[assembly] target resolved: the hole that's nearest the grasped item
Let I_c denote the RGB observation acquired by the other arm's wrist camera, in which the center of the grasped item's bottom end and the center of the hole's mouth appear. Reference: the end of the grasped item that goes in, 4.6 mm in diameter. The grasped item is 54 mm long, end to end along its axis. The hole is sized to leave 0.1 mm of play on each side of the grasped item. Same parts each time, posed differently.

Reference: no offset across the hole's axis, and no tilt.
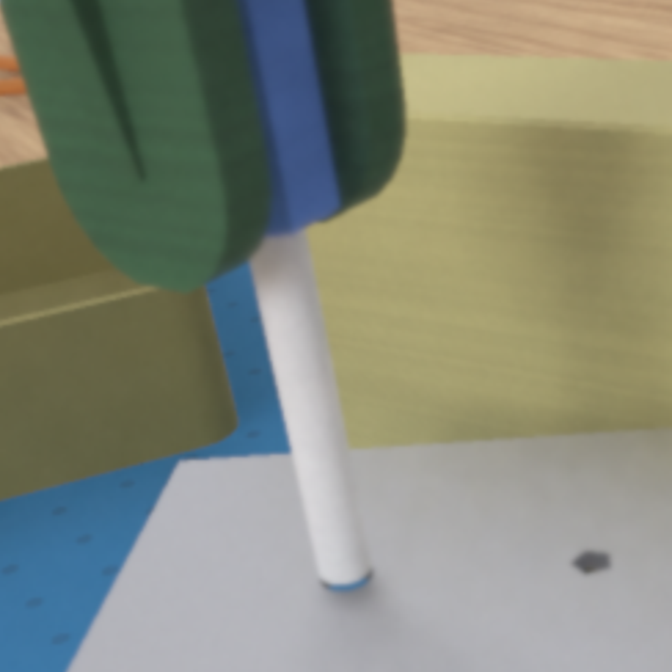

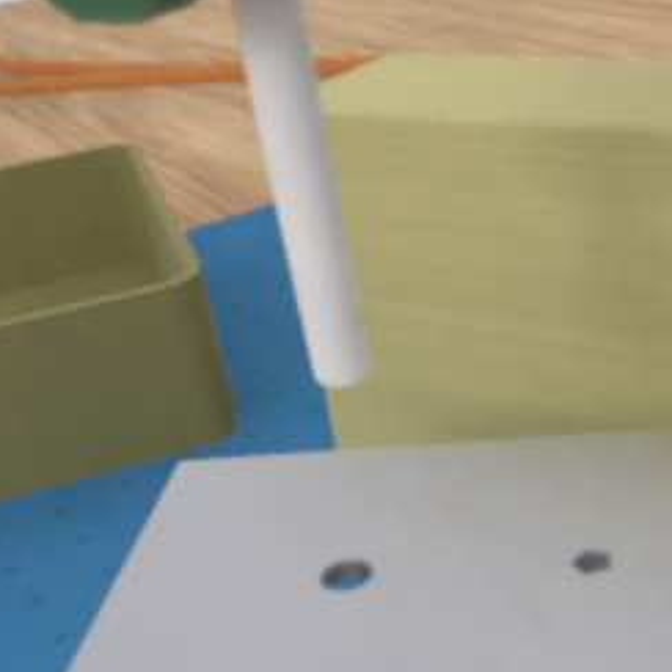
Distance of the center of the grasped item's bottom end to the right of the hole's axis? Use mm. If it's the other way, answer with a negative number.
3.0
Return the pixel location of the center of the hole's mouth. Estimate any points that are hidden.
(346, 575)

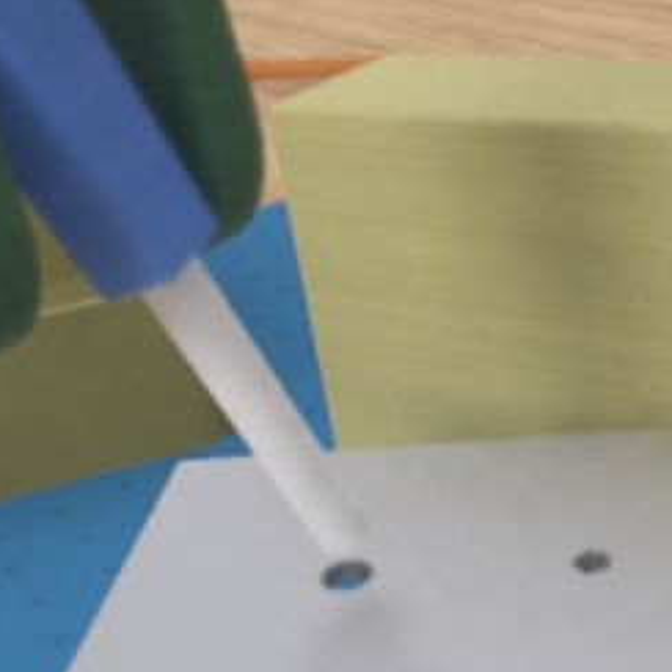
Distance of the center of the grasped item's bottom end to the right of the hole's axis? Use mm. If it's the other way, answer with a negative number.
0.5
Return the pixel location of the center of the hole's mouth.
(346, 575)

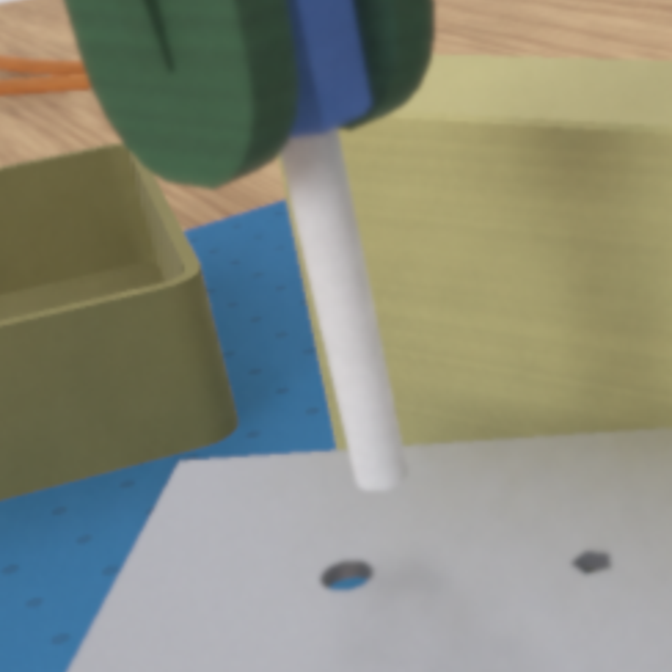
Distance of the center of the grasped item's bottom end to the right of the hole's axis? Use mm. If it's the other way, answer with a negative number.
4.7
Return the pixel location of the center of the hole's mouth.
(346, 575)

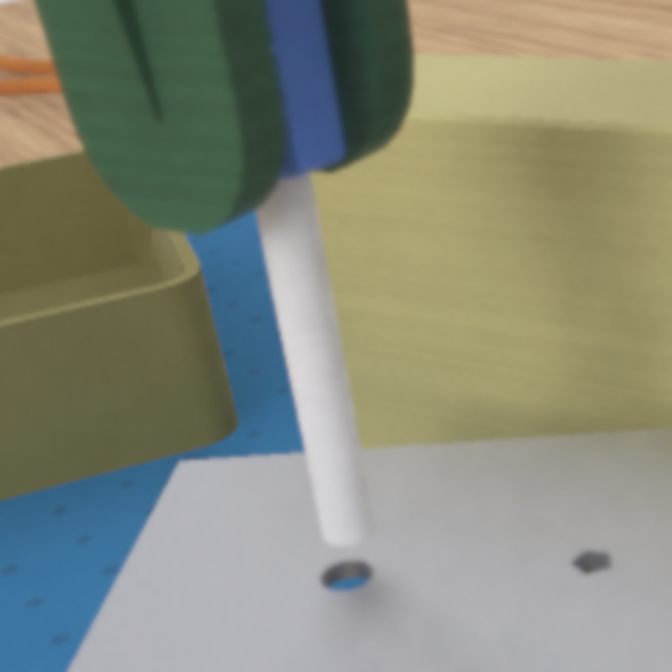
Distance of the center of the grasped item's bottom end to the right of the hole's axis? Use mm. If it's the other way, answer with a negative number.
1.0
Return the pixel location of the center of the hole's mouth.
(346, 575)

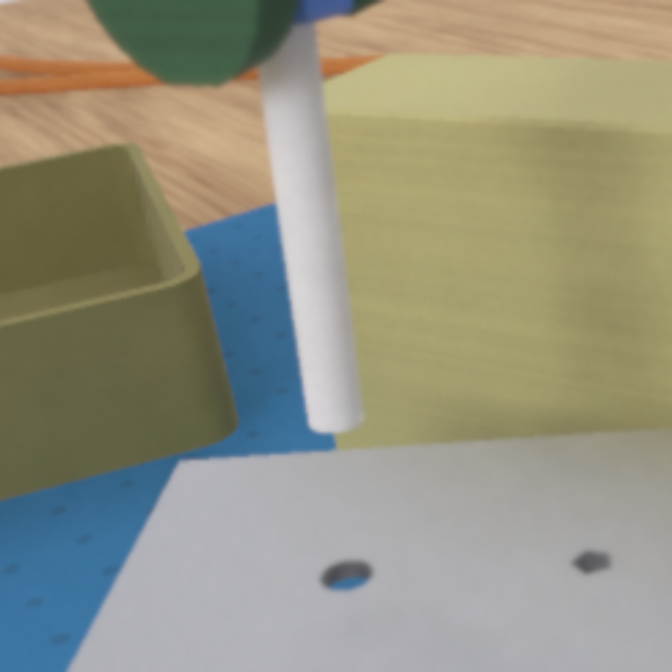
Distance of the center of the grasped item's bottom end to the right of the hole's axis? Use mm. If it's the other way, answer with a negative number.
1.8
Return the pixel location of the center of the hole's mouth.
(346, 575)

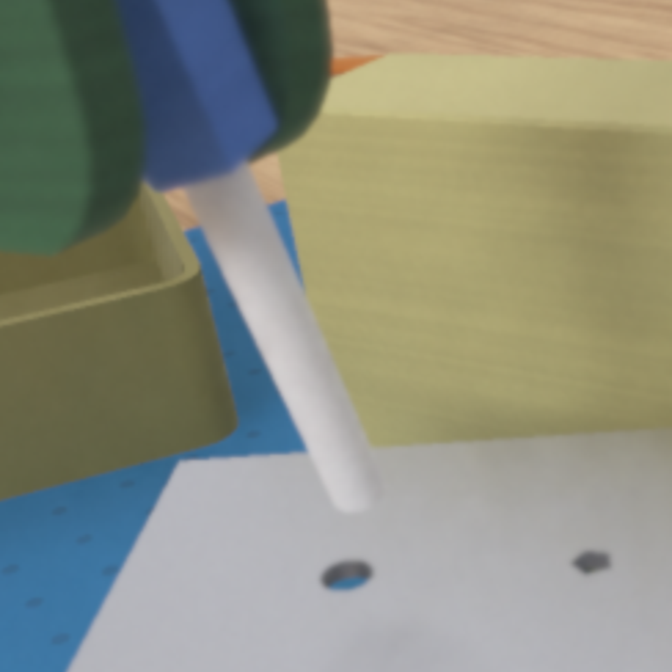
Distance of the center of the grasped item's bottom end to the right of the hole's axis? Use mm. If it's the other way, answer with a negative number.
2.5
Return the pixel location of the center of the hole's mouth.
(346, 575)

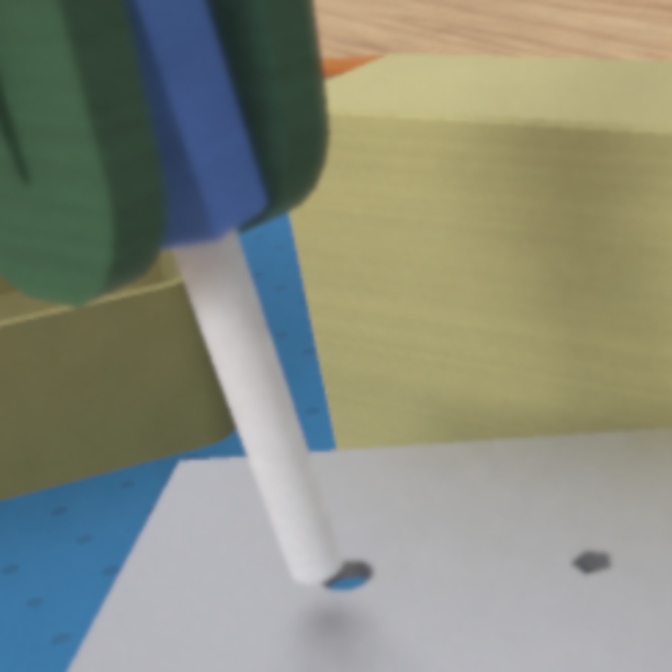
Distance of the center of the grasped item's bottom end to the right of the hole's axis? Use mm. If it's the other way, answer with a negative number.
-2.3
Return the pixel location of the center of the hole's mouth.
(346, 575)
